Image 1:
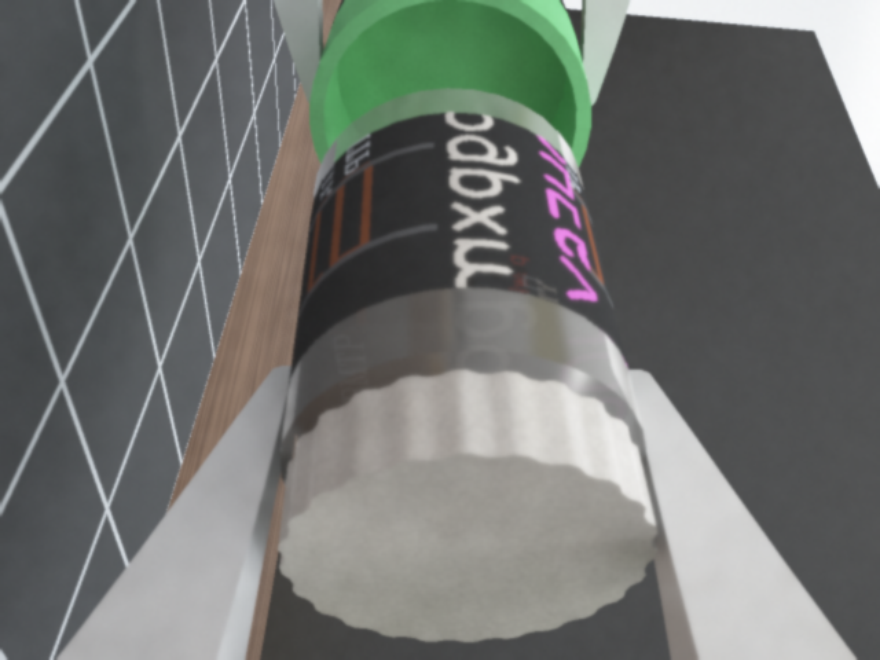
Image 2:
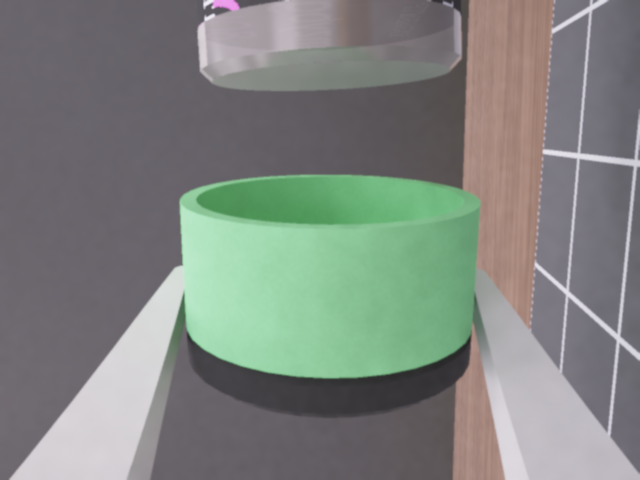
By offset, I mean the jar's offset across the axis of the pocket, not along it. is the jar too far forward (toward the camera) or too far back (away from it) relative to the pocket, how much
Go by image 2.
too far back, 3.9 mm
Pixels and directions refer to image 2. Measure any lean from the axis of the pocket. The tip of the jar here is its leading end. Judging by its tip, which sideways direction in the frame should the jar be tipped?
Left
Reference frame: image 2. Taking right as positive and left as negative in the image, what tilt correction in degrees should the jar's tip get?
-3°
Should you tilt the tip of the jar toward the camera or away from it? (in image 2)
away
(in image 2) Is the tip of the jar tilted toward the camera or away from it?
toward
